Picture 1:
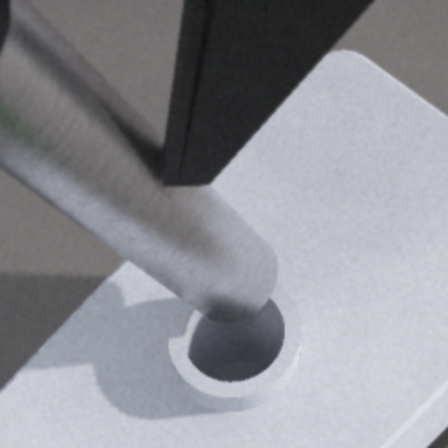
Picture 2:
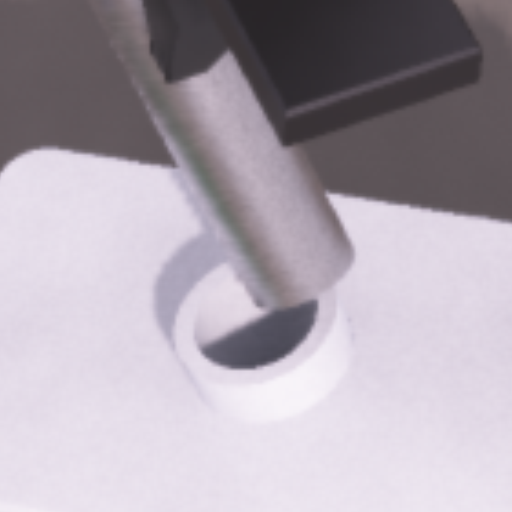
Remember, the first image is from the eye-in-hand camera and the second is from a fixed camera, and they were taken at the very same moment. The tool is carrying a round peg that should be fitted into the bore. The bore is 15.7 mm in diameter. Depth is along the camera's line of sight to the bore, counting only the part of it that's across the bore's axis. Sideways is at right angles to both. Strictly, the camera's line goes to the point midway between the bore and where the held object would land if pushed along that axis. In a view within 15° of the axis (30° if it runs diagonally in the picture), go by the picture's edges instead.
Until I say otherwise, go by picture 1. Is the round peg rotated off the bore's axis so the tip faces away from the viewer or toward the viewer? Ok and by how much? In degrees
1° away

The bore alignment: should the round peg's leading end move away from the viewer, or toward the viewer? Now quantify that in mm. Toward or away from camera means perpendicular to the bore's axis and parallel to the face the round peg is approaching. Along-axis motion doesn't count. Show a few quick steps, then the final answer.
Picture 1: tip at (234, 278), bore at (233, 334)
Picture 2: tip at (303, 273), bore at (255, 318)
Let g be the gap along the axis, d the offset away from picture 1's camera, and s the offset to the right in picture 1
s ≈ 0.8 mm
In picture 1 it looks 8.2 mm out along the axis: 0.37 g + 0.93 d - 0.01 s = 8.2
In picture 2 it looks 2.4 mm out along the axis: 0.67 g + 0.07 d - 0.74 s = 2.4
Solving: g = 3.7 mm, d = 7.4 mm
Answer: 7.4 mm toward

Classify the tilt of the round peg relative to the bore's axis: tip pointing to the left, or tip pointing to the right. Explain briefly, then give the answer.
Tip at (234, 278)
50 mm back along its center line: (55, 126)
If it were straight, that would be at (218, 65)
The difference has a component of 170.5 px to the left
At about 9.55 px/mm, that's 170.5 / 9.55 = 17.9 mm
Its rear end leans asin(17.9 / 50) = 21° that way, so its tip points to the right
Answer: Right
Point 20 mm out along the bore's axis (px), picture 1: (228, 278)
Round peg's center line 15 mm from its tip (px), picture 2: (249, 173)
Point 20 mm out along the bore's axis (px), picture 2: (205, 213)
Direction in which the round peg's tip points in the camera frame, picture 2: [0.39, 0.75, 0.53]
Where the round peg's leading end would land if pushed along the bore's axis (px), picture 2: (311, 292)
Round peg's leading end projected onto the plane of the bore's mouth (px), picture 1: (235, 288)
